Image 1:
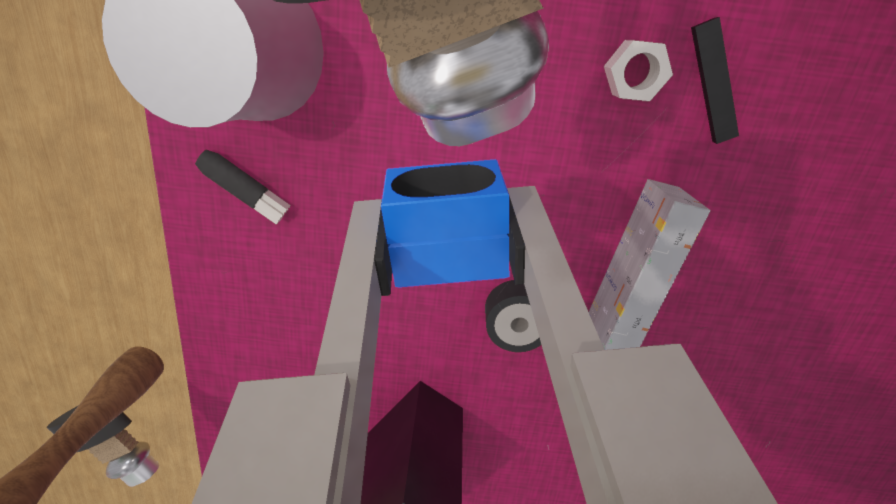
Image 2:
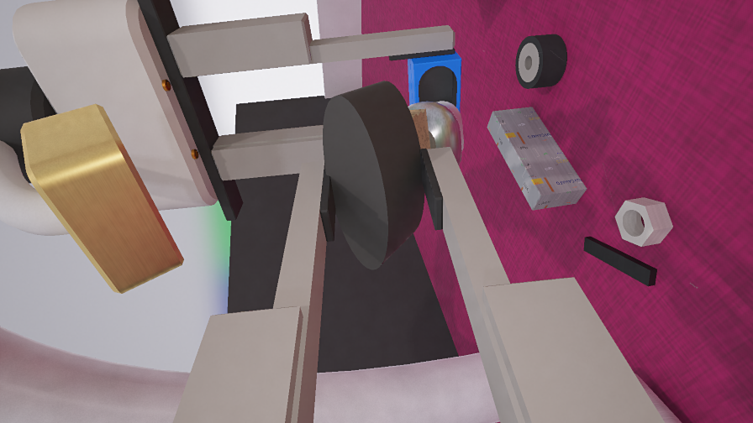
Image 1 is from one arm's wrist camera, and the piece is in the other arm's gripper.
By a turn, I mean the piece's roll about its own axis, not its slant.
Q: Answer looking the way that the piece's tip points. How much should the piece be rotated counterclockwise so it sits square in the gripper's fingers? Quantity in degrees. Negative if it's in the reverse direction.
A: -4
